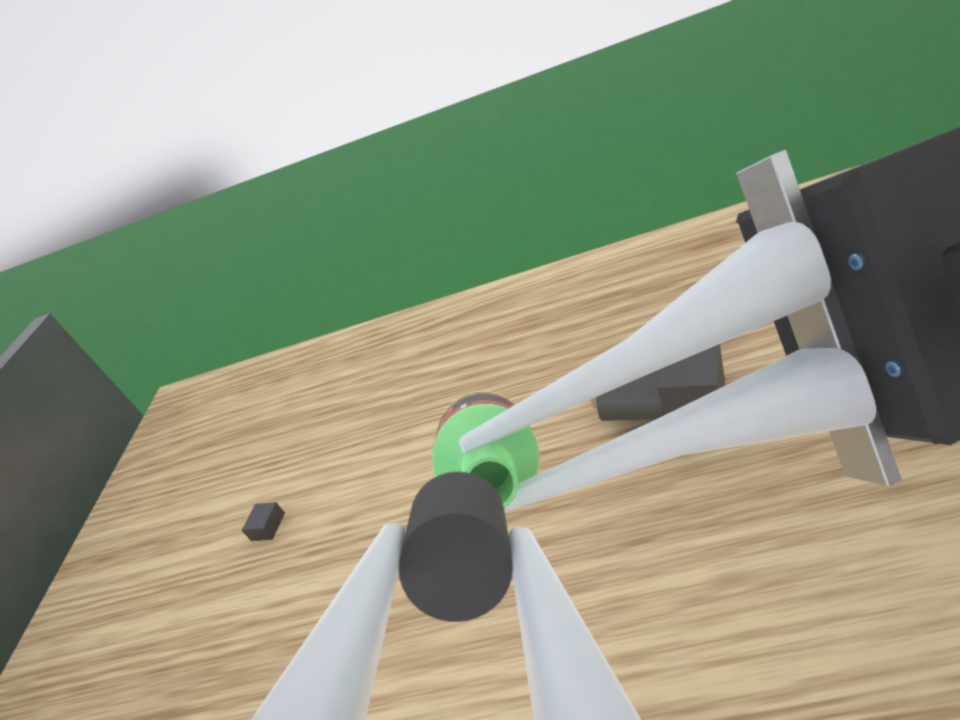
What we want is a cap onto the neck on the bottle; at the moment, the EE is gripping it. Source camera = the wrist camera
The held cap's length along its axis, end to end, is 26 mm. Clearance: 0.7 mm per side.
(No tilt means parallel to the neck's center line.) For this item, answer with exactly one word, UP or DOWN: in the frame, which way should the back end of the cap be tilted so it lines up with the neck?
UP
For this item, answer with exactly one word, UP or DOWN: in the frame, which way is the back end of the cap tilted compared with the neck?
DOWN
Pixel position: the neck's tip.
[489, 484]
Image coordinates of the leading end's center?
[457, 516]
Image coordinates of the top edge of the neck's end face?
[489, 456]
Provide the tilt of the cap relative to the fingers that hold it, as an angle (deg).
0.0°
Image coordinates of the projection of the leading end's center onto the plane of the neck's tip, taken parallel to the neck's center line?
[458, 486]
